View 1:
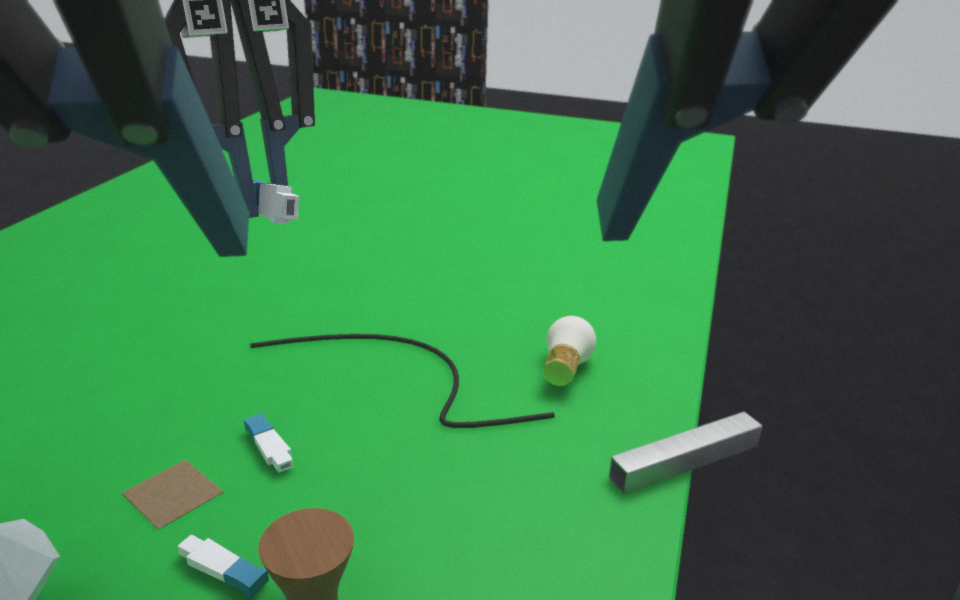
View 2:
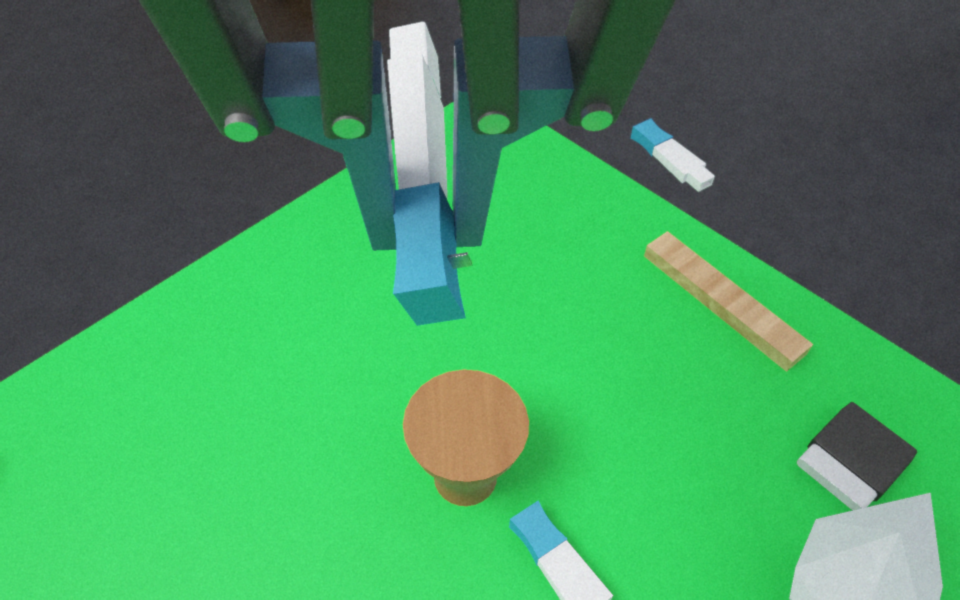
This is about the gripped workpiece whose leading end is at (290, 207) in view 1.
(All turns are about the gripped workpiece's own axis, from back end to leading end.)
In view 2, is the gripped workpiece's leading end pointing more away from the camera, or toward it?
away

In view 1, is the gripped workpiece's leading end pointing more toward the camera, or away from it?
toward

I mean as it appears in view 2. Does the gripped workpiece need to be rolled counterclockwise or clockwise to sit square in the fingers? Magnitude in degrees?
clockwise, 14°
